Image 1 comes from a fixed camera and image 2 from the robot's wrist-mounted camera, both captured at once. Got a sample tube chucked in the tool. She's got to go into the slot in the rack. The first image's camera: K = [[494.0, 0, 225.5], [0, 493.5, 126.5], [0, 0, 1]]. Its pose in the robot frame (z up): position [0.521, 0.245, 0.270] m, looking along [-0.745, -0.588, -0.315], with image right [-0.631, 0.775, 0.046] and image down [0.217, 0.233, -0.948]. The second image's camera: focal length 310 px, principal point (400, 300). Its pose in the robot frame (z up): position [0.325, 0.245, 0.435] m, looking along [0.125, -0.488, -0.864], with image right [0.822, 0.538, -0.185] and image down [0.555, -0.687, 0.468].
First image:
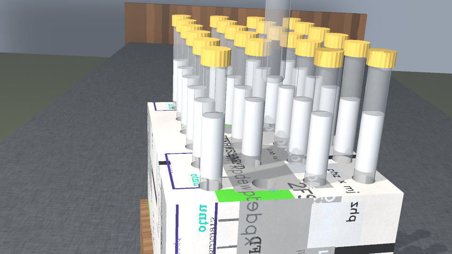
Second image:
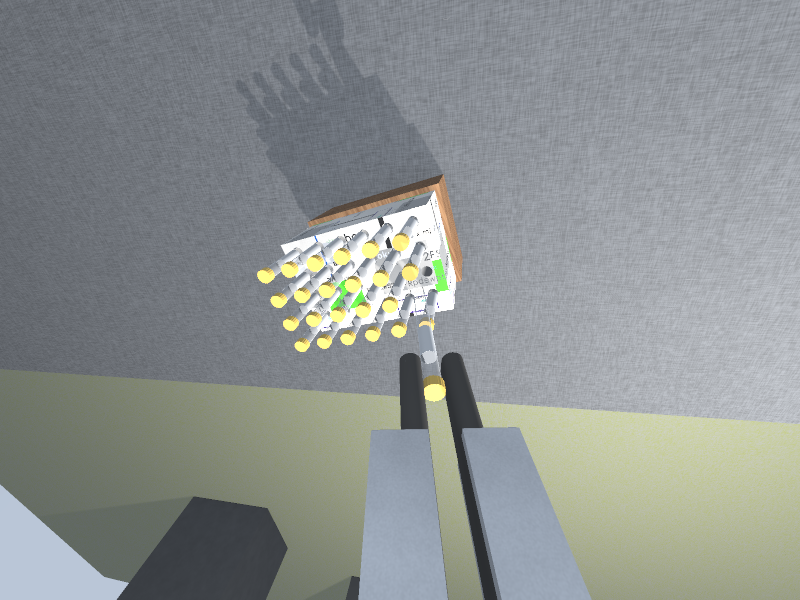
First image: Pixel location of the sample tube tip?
(272, 79)

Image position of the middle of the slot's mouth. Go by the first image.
(263, 183)

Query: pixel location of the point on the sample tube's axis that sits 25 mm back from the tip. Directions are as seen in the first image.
(277, 15)

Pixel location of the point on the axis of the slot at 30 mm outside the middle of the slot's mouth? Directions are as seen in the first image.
(269, 114)

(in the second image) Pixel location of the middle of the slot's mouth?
(426, 271)

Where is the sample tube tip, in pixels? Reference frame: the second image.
(419, 293)

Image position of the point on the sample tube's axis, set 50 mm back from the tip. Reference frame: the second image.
(424, 331)

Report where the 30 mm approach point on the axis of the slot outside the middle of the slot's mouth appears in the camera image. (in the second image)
(422, 286)

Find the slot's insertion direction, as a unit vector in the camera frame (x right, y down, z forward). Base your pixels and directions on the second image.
[0.19, -0.47, 0.86]

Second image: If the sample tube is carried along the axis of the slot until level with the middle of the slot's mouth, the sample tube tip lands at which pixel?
(425, 271)

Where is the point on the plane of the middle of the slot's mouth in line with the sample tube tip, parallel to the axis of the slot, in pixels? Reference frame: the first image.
(264, 182)

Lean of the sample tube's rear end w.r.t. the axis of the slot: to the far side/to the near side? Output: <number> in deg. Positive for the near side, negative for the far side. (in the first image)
11.7

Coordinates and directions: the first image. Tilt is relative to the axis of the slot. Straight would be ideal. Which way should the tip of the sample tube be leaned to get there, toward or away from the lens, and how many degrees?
Toward the lens, 11.7°
